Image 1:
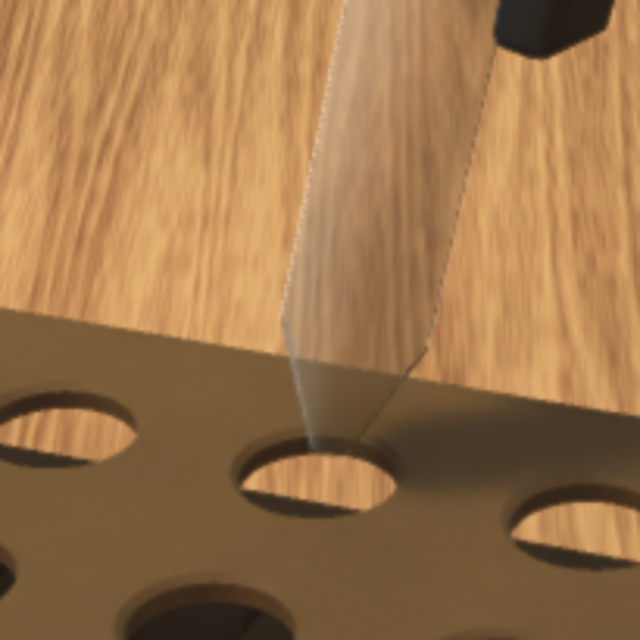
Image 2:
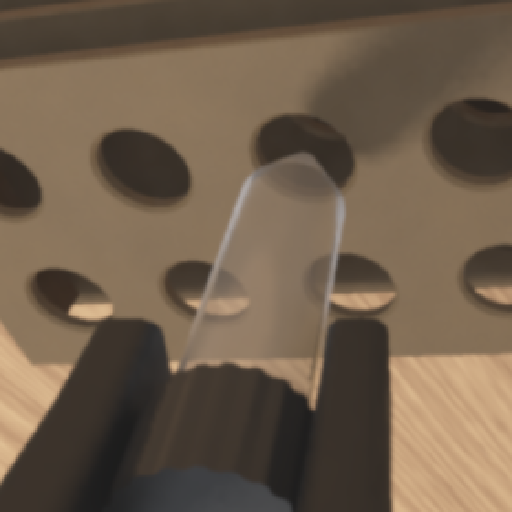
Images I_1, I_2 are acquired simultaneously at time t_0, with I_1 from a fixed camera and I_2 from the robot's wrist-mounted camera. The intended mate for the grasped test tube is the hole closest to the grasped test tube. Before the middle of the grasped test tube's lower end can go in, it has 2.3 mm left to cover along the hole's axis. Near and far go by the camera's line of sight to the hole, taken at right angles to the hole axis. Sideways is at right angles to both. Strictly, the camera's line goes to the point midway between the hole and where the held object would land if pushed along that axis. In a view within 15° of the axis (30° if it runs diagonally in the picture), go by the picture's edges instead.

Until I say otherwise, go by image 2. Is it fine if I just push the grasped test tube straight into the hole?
Not yet. Tilt the grasped test tube's tail end 4 degrees to the left and 12 degrees further from the camera, pivoting on its tip. Shift the grasped test tube 1.3 mm further from the camera. Then push it straight in.
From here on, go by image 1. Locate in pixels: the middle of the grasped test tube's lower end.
(329, 448)
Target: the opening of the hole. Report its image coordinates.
(317, 470)
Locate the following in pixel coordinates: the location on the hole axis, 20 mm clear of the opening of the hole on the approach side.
(314, 300)
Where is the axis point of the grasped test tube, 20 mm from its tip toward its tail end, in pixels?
(367, 274)
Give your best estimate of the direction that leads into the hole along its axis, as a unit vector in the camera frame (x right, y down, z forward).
[0.00, 0.87, 0.49]
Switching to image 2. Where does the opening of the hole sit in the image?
(303, 159)
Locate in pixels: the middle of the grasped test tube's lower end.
(303, 163)
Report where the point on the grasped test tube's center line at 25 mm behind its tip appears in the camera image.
(281, 249)
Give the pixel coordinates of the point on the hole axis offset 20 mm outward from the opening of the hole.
(269, 240)
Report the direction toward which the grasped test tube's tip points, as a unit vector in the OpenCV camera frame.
[0.00, -0.57, 0.82]
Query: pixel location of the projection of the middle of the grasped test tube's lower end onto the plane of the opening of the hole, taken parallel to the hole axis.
(307, 154)
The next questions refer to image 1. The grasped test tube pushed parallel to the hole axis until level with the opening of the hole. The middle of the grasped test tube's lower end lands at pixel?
(329, 468)
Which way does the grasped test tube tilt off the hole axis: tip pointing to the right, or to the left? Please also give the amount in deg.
12 degrees left
